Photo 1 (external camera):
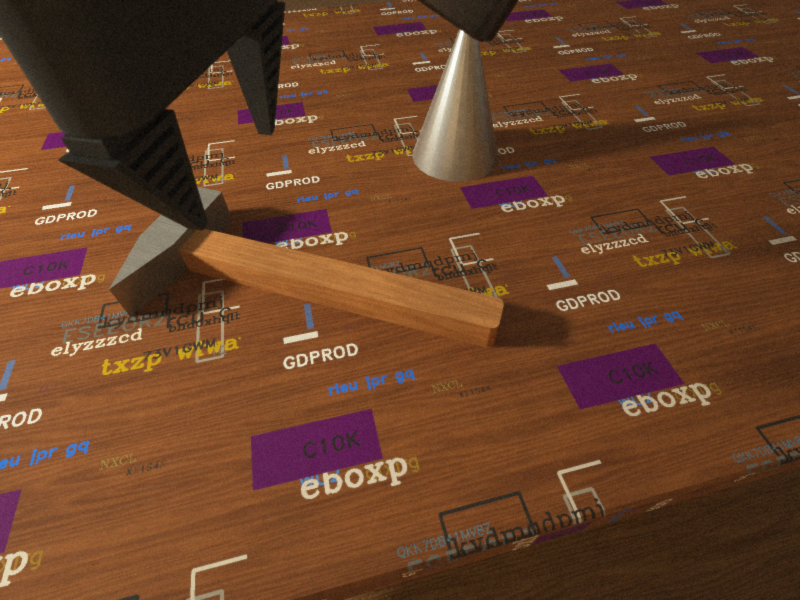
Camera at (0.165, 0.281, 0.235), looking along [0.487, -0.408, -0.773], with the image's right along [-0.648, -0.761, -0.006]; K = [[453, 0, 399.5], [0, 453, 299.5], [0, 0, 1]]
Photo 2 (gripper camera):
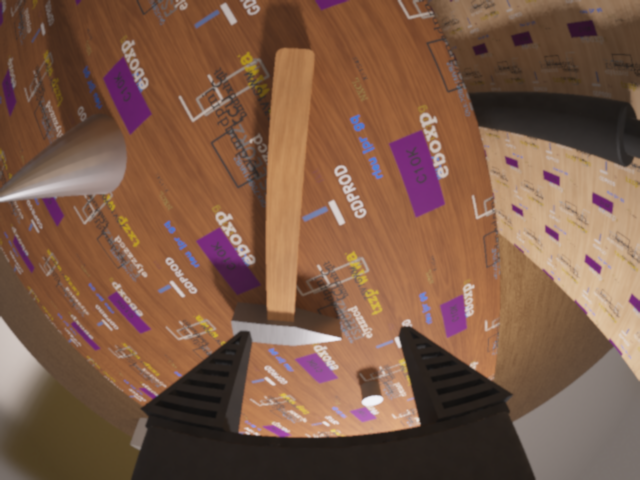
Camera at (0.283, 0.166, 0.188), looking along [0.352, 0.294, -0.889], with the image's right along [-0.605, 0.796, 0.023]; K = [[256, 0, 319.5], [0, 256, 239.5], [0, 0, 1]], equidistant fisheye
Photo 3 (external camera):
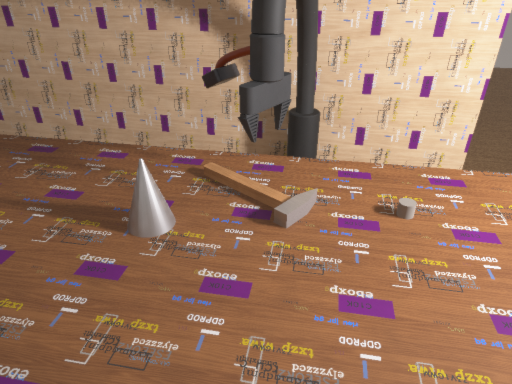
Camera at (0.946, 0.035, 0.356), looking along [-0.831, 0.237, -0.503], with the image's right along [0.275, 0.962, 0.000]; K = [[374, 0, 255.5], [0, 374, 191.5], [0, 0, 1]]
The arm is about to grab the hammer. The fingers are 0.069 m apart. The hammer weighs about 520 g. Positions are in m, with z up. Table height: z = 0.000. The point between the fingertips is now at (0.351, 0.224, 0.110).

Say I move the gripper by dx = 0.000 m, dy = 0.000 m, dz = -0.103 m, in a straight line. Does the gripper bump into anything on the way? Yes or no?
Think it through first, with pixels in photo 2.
Path of the gripper's tip: (326, 336) to (320, 235)
Height above the table: 0.110 m to 0.006 m
After 0.090 m, a finger hits the hammer at (268, 240).
Answer: Yes

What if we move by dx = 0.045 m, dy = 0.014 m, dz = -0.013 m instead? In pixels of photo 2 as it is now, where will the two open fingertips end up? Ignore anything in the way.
(243, 364) and (354, 364)

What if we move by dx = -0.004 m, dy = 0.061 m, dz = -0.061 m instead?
(345, 303) and (432, 297)

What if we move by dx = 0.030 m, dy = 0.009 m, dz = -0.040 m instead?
(253, 319) and (359, 318)

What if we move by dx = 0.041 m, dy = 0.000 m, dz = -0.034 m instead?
(232, 328) and (337, 329)

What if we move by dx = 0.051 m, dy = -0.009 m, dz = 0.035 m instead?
(185, 420) and (321, 434)

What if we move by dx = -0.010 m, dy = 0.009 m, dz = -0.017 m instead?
(281, 309) and (415, 303)

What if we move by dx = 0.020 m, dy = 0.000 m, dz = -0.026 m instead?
(243, 319) and (362, 318)

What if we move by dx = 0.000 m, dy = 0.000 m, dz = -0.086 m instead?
(274, 246) and (367, 244)
